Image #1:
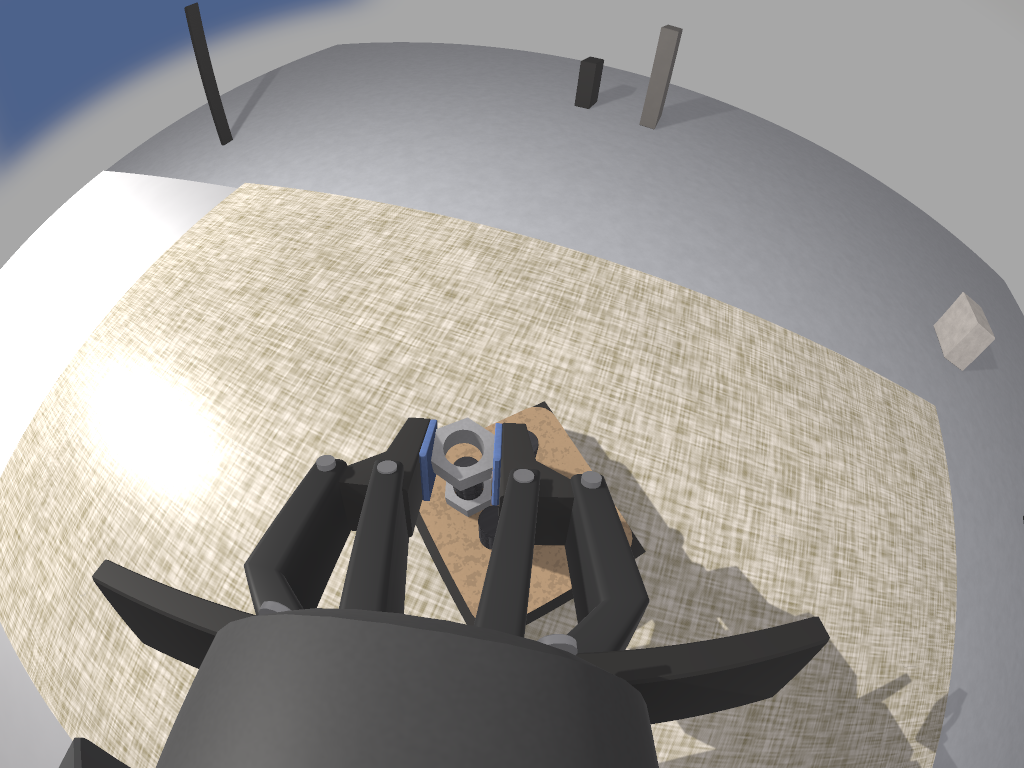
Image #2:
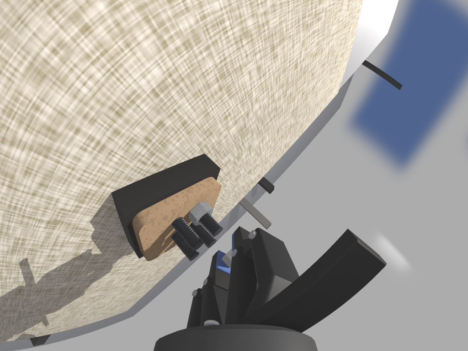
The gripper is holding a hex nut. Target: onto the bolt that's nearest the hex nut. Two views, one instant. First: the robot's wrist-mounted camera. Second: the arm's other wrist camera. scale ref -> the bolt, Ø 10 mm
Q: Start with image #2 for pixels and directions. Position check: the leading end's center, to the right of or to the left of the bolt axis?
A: left

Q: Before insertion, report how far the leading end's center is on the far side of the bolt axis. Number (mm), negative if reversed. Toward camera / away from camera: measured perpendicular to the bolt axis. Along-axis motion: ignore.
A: -2.9

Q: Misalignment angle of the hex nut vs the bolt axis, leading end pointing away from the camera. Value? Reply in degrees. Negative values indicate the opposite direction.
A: -1

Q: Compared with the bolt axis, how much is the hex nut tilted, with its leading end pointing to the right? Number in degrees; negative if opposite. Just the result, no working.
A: 2

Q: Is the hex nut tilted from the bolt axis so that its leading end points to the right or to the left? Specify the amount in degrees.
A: 2° right
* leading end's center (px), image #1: (464, 460)
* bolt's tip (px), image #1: (466, 469)
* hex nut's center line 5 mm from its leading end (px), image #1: (463, 453)
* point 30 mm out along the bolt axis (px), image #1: (462, 426)
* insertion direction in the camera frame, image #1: [-0.06, 0.55, 0.83]
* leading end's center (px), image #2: (231, 250)
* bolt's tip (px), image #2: (218, 232)
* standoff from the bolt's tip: 16.0 mm
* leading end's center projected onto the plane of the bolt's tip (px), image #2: (215, 233)
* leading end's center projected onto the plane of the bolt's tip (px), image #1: (466, 480)

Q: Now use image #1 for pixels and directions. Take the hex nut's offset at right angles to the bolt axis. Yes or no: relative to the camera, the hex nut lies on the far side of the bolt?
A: No

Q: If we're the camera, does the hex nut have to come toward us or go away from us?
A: away from us
